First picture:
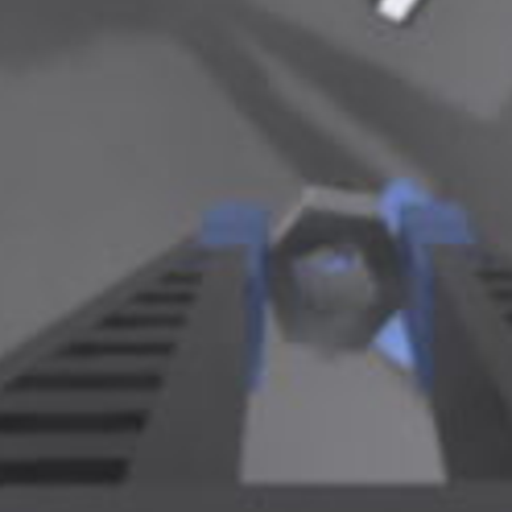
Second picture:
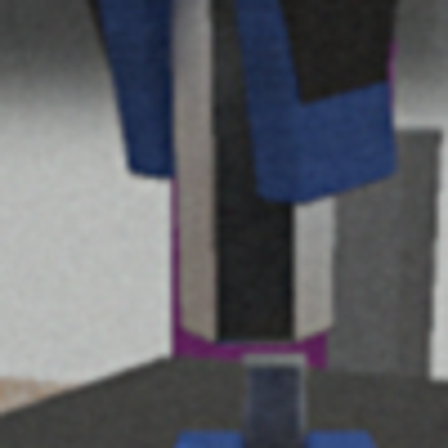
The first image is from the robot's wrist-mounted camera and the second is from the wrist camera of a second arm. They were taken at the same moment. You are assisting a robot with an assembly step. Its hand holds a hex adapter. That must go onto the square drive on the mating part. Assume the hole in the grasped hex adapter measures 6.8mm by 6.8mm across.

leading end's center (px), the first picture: [332, 242]
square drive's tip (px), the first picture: [341, 229]
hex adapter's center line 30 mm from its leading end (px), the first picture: [334, 272]
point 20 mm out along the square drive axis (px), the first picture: [338, 238]
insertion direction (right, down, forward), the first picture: [0.04, -0.10, 0.99]
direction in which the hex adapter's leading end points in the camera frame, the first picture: [0.01, -0.14, 0.99]
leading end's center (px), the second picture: [256, 329]
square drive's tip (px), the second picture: [274, 359]
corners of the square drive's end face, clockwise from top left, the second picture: [244, 353], [303, 353], [306, 365], [243, 365]
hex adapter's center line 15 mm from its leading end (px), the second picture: [254, 180]
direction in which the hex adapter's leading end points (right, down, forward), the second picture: [0.01, 0.94, 0.35]
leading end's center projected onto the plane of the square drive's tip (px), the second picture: [256, 359]
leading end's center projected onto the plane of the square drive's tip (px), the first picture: [332, 240]

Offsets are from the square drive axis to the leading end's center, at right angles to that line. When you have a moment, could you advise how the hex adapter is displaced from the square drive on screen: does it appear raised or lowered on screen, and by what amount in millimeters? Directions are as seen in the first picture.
Lowered, 1 mm

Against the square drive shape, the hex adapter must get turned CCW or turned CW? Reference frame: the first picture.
CCW

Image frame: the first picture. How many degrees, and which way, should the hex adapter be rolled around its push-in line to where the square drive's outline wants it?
31° counterclockwise.

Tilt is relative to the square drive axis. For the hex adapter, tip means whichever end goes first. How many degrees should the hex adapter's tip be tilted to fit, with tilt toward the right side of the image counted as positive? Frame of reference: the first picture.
2°

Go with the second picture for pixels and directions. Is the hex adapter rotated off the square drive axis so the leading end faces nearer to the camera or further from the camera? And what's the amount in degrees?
further, 3 deg

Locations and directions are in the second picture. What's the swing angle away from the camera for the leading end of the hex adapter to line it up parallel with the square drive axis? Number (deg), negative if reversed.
-3
